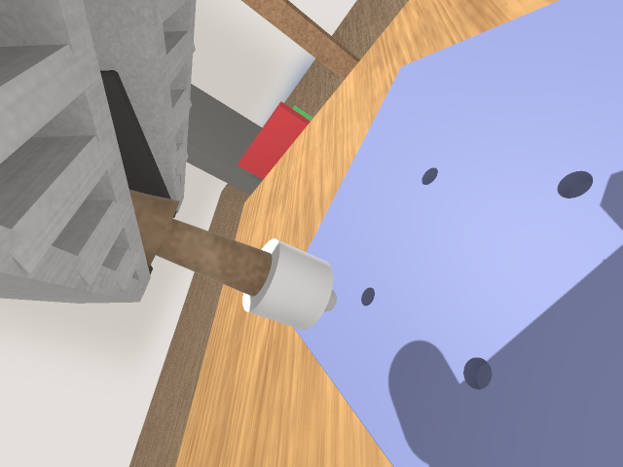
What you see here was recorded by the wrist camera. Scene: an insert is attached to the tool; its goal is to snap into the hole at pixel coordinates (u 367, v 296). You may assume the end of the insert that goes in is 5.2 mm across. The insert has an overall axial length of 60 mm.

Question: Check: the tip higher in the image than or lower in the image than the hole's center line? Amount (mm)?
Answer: Lower, 4.8 mm

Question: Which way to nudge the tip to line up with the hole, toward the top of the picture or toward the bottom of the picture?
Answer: Up

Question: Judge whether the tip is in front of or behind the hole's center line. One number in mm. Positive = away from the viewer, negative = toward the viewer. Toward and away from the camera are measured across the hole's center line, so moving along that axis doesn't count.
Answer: -12.9

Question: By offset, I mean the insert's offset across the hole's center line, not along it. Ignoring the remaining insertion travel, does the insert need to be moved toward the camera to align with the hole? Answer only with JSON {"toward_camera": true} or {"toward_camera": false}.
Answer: {"toward_camera": false}

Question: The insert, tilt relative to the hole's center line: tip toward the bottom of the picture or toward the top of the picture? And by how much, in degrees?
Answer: Up, 1°

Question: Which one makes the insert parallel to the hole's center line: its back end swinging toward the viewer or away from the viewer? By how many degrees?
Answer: Toward, 1°

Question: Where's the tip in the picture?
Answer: (331, 301)

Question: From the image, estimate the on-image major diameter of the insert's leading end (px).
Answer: 19 px

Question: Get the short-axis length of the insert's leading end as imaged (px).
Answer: 10 px

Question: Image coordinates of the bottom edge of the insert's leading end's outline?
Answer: (327, 310)

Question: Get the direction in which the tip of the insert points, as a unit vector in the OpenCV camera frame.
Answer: [0.83, 0.39, 0.39]

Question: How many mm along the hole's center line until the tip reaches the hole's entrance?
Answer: 18.5 mm

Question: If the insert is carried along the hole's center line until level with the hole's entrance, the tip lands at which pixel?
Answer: (390, 326)
